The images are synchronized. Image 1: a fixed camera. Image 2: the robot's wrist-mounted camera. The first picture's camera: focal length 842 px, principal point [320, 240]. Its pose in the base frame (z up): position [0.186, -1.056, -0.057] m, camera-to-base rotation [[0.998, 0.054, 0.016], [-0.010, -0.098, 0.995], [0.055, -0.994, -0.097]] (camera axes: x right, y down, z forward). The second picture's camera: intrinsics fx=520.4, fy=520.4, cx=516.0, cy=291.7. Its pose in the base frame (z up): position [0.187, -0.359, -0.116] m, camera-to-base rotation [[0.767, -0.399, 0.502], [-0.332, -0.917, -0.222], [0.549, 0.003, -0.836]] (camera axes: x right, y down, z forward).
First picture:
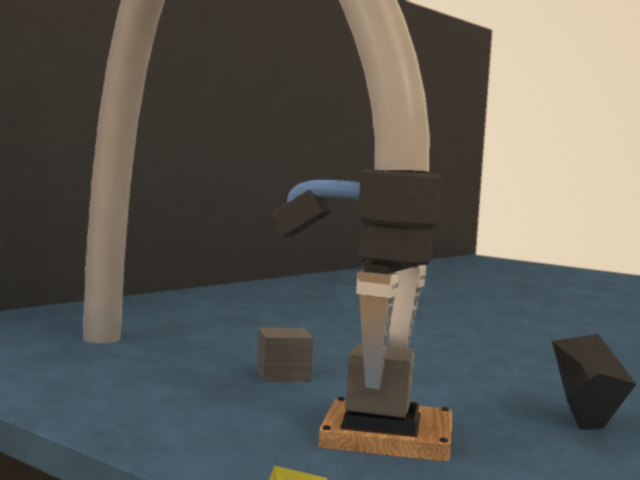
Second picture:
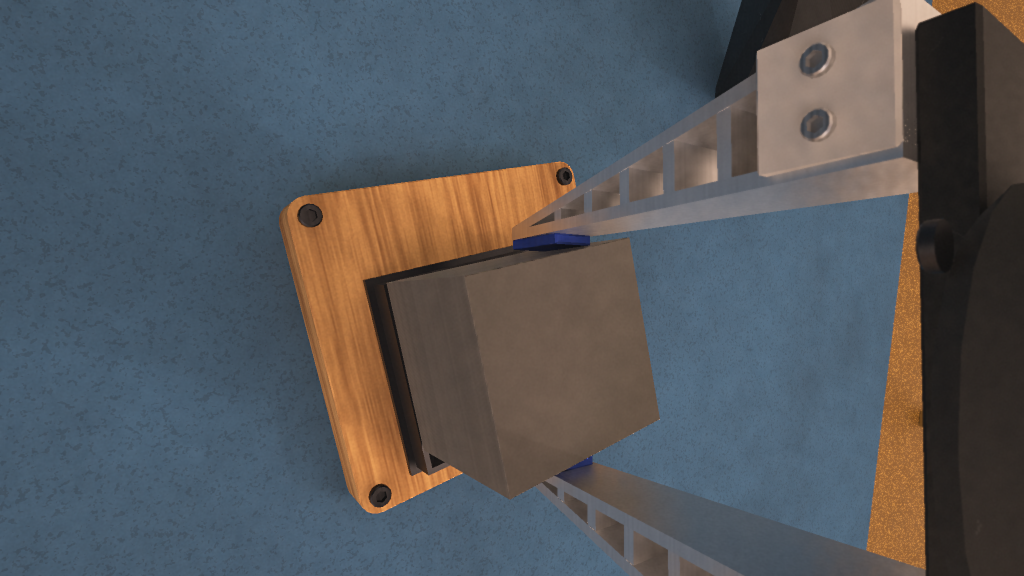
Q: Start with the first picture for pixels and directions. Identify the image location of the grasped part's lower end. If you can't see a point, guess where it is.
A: [378, 405]

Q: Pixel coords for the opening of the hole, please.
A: [382, 408]

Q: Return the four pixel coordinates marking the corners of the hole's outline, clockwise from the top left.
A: [356, 397], [414, 403], [411, 421], [348, 414]

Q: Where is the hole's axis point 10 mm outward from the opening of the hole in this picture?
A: [383, 396]

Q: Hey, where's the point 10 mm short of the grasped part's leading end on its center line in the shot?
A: [379, 393]

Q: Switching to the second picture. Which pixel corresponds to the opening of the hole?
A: [490, 352]

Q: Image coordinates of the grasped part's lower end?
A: [478, 344]

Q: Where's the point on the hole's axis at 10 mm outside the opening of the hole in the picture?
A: [508, 356]

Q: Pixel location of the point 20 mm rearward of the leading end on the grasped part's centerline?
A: [516, 349]

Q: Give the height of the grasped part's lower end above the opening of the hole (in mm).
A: 1

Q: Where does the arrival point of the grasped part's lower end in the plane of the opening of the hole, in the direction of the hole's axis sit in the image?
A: [477, 343]

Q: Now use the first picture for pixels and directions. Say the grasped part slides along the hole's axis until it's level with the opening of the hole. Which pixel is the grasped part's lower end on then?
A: [378, 406]

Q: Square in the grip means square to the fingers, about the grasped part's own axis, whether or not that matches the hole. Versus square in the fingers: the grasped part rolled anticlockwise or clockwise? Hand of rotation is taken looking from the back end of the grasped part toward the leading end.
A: Anticlockwise

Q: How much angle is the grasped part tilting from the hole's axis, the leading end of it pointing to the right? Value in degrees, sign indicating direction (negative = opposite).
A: -1

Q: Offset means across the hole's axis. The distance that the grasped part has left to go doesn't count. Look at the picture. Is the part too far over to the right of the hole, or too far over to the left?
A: left

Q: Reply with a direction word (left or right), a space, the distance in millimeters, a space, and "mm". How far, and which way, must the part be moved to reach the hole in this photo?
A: right 3 mm

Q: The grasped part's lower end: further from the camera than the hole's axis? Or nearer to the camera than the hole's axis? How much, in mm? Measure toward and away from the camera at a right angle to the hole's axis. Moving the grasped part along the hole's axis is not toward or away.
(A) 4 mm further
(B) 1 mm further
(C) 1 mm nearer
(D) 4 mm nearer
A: A

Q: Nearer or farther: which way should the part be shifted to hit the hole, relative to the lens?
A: Nearer

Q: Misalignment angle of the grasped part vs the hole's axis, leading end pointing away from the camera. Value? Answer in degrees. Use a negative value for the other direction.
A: -1

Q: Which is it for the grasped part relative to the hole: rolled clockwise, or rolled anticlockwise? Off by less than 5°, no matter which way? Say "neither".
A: neither

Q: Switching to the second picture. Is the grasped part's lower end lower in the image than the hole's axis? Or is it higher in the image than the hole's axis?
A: Higher
